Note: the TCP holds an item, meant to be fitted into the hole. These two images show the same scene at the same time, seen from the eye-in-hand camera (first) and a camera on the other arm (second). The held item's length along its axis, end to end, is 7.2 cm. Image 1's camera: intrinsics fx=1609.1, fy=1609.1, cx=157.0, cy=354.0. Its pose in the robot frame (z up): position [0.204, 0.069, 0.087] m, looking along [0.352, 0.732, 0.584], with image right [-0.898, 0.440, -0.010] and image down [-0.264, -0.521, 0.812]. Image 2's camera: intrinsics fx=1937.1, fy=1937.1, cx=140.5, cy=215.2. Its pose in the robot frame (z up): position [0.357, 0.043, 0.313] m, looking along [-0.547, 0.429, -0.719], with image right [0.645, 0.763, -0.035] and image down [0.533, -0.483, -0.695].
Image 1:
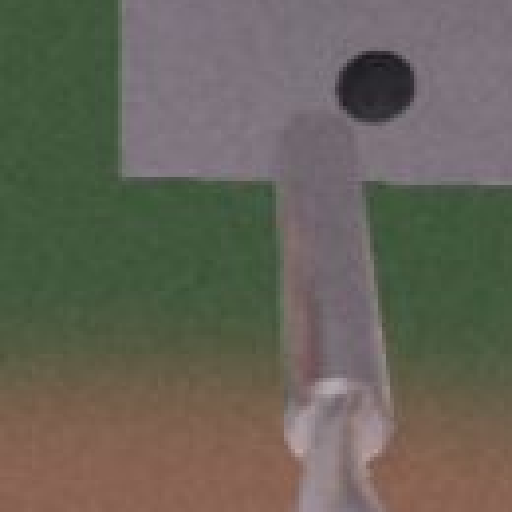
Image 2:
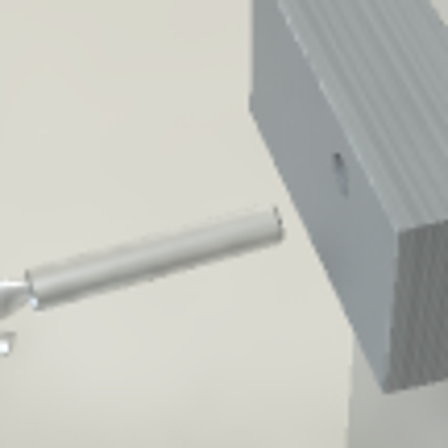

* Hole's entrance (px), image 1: (375, 87)
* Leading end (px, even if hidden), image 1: (314, 145)
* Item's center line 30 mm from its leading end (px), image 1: (336, 403)
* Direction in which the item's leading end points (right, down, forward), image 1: [0.05, -0.55, 0.84]
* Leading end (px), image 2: (278, 222)
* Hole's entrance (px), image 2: (341, 174)
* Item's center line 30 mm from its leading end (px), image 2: (46, 286)
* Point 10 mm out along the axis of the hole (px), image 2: (266, 191)
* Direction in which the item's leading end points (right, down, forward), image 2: [0.95, -0.26, 0.15]
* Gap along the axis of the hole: 10 mm
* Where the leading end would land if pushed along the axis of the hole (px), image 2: (354, 205)
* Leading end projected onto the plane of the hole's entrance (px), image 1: (307, 77)

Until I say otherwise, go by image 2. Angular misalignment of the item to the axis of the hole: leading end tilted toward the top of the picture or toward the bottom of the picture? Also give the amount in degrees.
Up, 3°

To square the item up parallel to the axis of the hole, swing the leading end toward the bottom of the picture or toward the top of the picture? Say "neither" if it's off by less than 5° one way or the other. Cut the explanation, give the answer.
neither

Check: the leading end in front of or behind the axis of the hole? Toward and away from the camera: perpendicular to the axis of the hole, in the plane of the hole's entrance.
In front

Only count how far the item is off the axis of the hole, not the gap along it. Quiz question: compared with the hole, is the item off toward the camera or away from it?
Toward it
